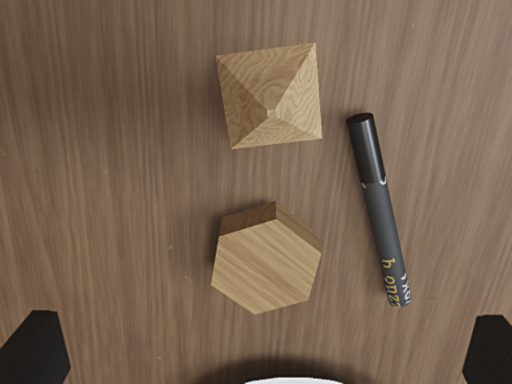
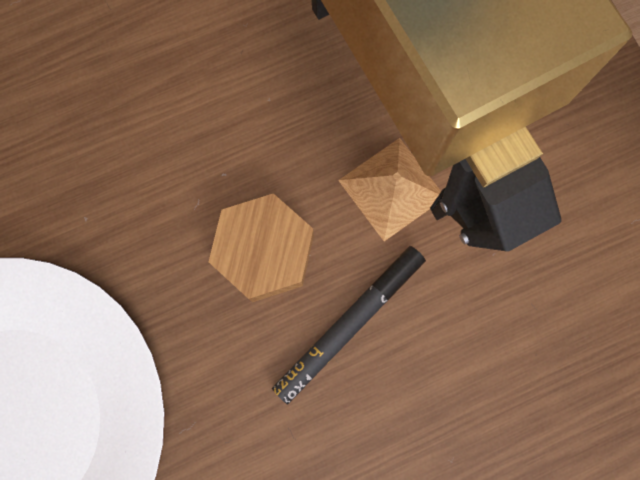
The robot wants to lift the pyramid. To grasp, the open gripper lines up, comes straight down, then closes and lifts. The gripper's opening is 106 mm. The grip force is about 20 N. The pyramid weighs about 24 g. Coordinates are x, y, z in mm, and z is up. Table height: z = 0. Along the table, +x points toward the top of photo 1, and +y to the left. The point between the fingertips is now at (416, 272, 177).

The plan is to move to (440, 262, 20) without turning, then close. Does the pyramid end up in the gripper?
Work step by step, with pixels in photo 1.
Open fingertips: (188, 102) and (379, 102)
Their height above the table: 20 mm
Way in: clear.
The fingers overlap it by 13 mm from their tips.
They meet a corner or a slope.
That's too steep for friction to hold.
Answer: No

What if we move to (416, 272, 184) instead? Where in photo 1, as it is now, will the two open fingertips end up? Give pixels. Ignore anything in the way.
(54, 359) and (479, 364)

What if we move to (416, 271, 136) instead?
(116, 253) and (423, 256)
